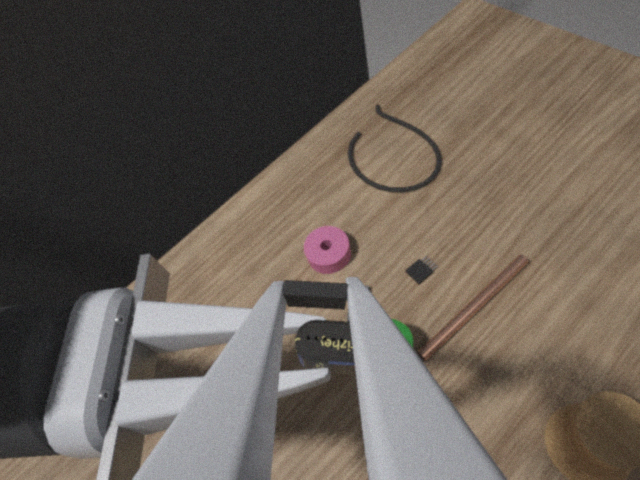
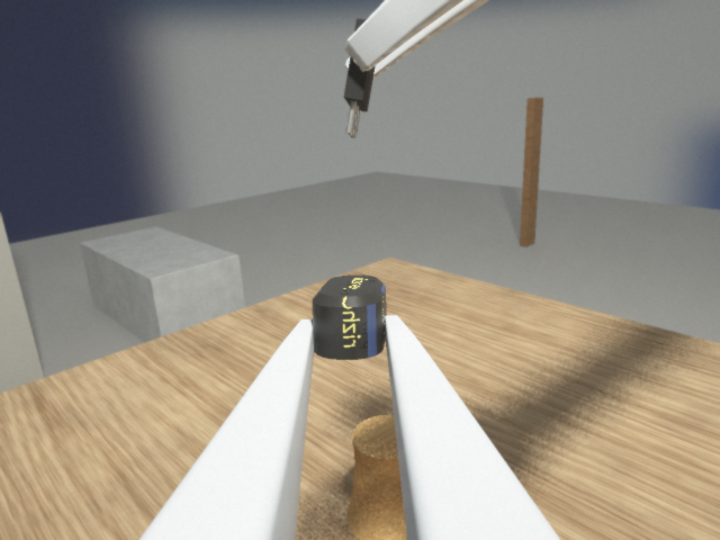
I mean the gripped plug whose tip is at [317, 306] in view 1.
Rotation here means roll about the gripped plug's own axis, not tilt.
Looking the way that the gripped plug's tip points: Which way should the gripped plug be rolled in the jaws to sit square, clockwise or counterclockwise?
Counterclockwise

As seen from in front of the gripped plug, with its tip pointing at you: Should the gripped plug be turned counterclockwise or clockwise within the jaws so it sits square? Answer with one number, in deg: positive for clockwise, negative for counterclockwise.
6
